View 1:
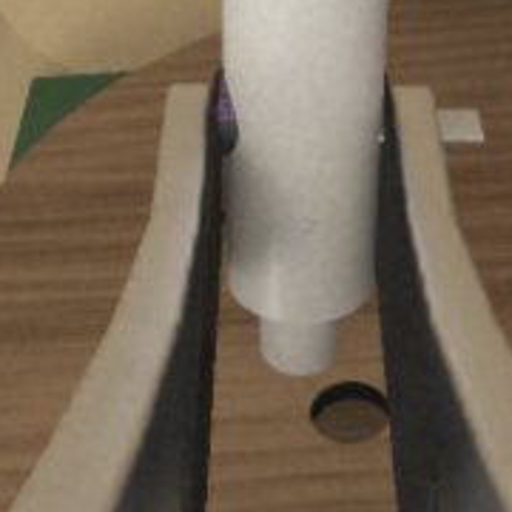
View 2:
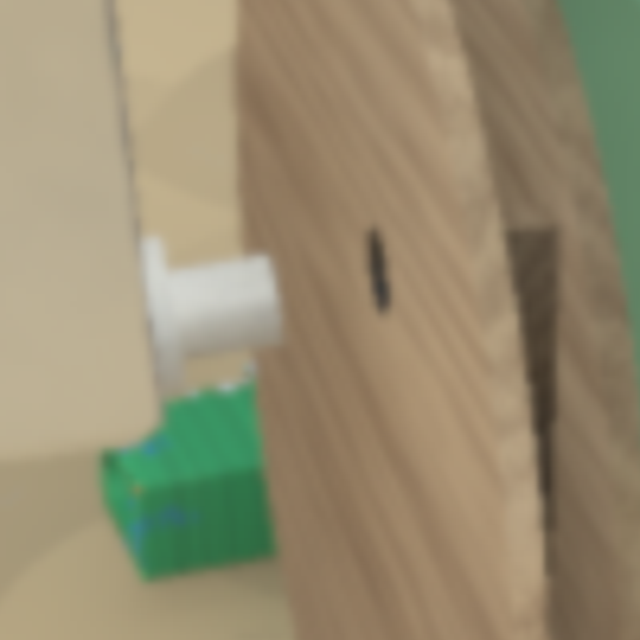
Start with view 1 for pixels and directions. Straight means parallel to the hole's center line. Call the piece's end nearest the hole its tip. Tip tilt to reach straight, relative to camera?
6° away from the camera.

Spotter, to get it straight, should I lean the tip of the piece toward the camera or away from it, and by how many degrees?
Away from the camera, 6°

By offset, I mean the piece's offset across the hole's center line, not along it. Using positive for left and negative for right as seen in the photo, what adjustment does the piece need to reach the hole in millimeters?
-3.8 mm

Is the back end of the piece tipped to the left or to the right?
right

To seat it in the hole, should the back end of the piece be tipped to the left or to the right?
left

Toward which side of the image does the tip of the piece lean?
Left
